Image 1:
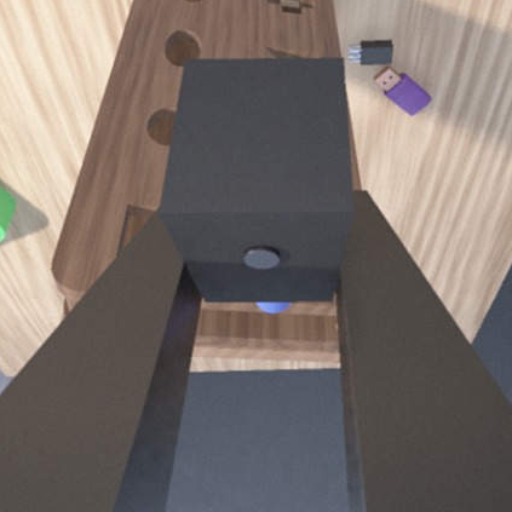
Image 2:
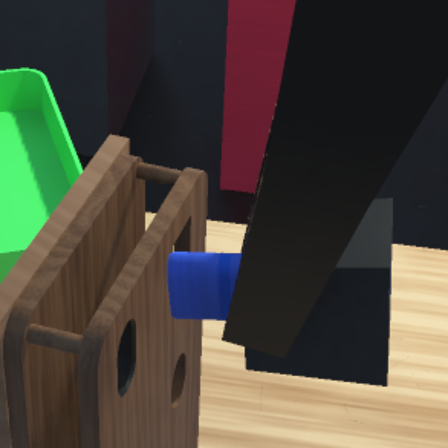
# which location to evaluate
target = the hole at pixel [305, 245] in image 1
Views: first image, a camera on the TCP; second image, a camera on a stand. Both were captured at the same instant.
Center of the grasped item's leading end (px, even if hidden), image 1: x=274, y=280
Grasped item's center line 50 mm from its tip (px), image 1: x=263, y=156
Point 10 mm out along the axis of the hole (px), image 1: x=310, y=224
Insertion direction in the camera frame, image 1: [-0.15, 0.65, 0.75]
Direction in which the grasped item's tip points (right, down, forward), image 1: [0.02, 0.56, 0.83]
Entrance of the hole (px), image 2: x=126, y=358
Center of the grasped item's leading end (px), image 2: x=172, y=285
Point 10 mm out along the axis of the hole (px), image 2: x=161, y=366
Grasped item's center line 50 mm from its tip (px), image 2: x=359, y=291
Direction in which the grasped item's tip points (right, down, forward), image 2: [-0.99, -0.03, 0.12]
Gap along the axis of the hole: 0.9 cm
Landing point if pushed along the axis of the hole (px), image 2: x=140, y=278
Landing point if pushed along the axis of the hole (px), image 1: x=270, y=298
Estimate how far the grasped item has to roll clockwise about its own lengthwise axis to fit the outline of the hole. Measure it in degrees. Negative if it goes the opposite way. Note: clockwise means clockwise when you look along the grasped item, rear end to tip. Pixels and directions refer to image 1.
-2
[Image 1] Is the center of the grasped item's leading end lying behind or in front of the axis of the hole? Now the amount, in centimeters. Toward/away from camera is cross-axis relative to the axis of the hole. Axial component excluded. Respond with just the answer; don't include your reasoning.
In front, 2.2 cm
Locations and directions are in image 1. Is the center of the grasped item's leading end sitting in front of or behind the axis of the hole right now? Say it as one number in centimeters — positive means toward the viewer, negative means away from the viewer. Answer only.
2.2
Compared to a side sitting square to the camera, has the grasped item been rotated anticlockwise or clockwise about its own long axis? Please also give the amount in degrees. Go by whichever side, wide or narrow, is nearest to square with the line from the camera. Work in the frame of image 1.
Clockwise, 6°
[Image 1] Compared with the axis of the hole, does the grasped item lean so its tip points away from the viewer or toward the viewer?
Away
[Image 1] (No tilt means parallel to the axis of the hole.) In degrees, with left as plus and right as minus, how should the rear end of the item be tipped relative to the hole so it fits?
-8°
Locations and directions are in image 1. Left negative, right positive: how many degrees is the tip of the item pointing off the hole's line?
8°
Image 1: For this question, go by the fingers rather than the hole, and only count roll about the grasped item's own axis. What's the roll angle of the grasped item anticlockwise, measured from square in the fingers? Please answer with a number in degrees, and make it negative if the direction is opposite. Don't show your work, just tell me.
0
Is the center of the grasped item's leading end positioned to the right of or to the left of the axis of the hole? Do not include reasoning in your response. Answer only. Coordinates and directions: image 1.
Left
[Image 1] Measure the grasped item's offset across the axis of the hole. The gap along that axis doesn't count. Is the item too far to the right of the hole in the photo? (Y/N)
N
